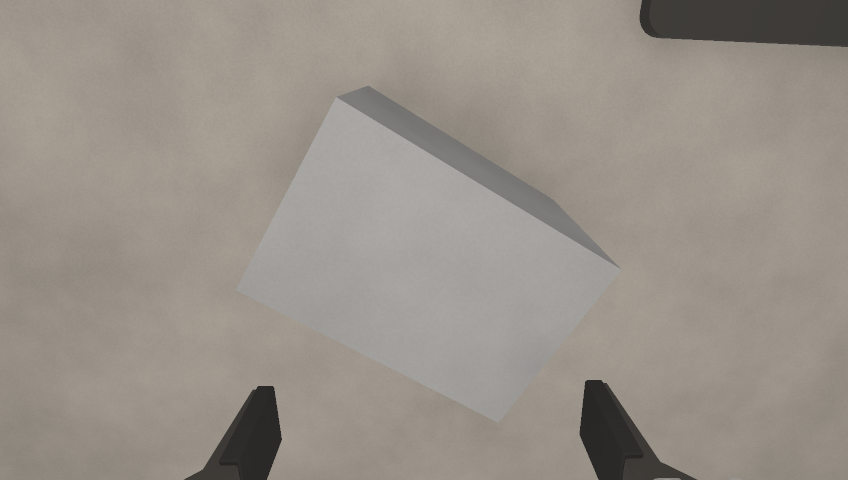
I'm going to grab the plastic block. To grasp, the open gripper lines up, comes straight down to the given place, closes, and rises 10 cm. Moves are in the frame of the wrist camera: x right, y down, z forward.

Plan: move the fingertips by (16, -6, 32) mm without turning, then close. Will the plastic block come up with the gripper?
No.
